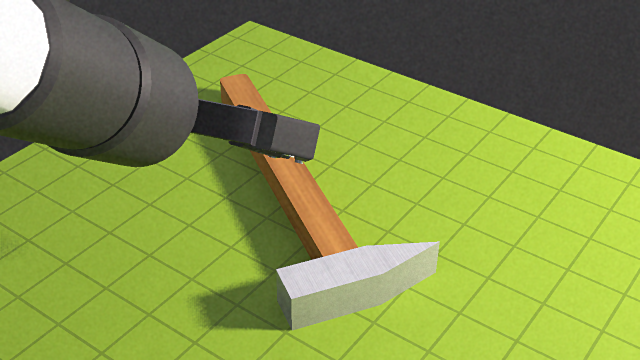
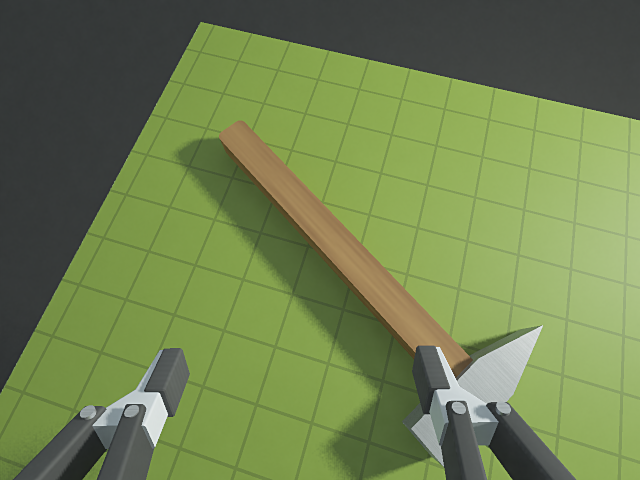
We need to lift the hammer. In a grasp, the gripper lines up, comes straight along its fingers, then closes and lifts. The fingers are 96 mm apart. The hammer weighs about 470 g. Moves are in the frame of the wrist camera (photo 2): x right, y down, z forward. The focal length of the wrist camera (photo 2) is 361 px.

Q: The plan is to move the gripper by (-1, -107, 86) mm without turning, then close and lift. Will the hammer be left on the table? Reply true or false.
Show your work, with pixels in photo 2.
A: Open fingertips: (232, 156) and (377, 154)
Their height above the table: 42 mm
Way in: clear.
Between the pads: nothing. They close 23 mm to the side of it.
Answer: true

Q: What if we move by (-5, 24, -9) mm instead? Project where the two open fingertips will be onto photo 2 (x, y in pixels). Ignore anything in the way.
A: (166, 427) and (406, 425)

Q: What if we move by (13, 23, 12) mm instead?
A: (224, 403) and (434, 401)
